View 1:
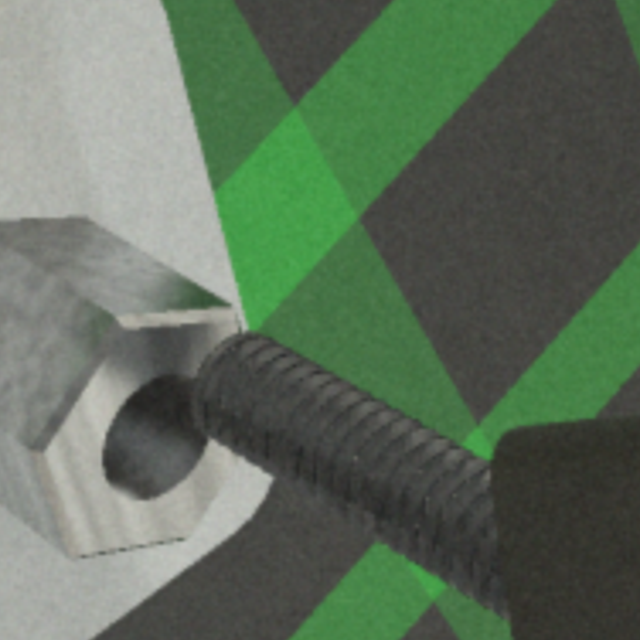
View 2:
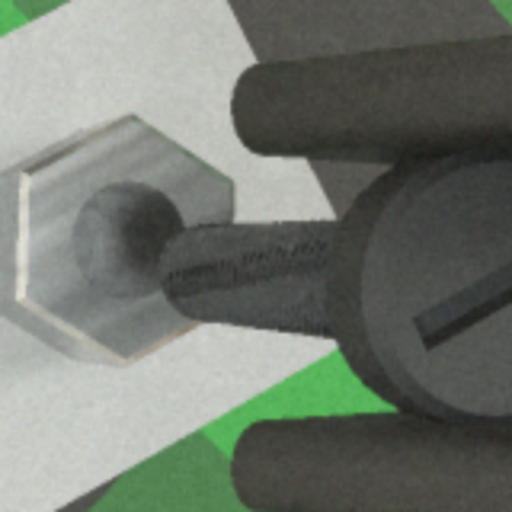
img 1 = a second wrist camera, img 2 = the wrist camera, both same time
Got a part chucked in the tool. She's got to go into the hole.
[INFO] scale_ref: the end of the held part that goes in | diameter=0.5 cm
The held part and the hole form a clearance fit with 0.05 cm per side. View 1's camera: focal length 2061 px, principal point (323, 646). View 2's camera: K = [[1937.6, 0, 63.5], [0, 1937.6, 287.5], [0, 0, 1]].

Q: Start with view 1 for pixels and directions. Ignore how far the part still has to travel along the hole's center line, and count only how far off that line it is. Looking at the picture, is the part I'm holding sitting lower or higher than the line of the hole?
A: higher
